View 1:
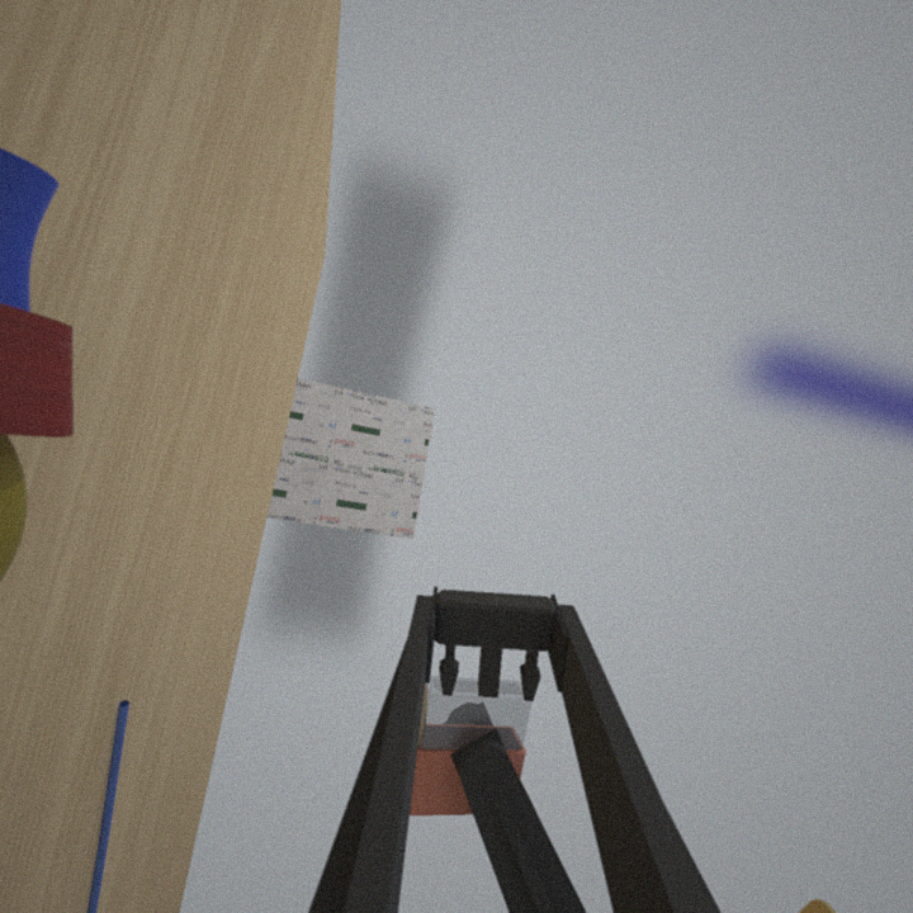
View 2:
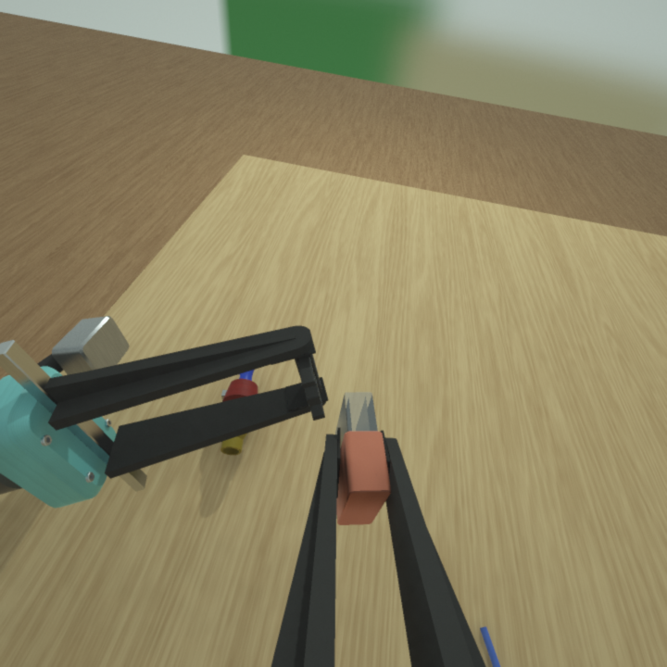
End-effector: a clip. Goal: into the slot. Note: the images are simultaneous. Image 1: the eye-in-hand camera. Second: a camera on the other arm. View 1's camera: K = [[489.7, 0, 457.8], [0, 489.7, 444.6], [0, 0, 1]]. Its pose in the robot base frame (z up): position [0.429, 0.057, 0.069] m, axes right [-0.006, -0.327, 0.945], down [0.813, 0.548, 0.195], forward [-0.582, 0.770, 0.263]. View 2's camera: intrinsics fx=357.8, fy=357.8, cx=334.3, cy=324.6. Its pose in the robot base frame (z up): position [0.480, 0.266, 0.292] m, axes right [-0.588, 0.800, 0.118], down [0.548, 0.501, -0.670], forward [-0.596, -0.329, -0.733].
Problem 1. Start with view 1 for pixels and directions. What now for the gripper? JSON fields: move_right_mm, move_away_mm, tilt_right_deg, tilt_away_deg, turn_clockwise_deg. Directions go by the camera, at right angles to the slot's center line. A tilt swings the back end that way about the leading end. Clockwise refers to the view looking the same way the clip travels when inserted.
{"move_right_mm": -3.4, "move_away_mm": 17.9, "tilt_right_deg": 6, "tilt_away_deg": 11, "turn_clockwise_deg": -14}
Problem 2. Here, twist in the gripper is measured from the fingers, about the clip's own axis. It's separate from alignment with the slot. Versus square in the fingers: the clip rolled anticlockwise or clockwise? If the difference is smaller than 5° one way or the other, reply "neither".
neither
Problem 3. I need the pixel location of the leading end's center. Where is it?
(487, 691)
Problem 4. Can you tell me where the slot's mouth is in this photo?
(478, 686)
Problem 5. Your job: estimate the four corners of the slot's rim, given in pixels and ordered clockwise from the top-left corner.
(431, 678), (517, 683), (524, 695), (435, 690)
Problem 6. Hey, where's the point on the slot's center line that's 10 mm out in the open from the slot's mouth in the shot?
(483, 660)
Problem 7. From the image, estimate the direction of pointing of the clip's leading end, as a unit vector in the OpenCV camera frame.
[-0.06, 0.98, 0.21]
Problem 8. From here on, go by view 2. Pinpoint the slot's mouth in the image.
(352, 414)
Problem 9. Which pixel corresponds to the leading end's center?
(314, 401)
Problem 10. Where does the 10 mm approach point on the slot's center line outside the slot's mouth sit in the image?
(350, 396)
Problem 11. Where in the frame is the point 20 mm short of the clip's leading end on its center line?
(308, 373)
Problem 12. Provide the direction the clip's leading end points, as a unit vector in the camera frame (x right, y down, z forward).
[0.20, 0.60, -0.77]
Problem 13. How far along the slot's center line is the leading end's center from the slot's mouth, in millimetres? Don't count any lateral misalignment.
8.9 mm
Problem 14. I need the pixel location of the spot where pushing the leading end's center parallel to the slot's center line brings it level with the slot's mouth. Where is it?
(314, 418)
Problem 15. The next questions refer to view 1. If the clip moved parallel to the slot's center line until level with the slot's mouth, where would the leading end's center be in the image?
(482, 717)
